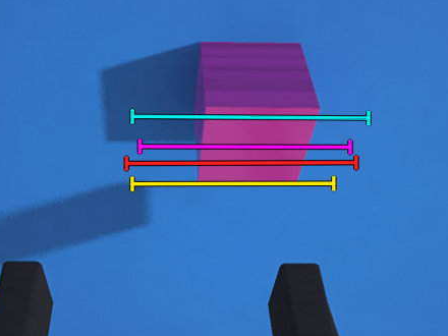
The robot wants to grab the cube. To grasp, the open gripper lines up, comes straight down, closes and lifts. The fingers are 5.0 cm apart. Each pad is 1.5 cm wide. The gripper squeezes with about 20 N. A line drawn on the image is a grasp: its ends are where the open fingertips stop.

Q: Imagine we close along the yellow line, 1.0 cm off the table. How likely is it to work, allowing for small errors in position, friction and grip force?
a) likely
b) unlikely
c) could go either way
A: b
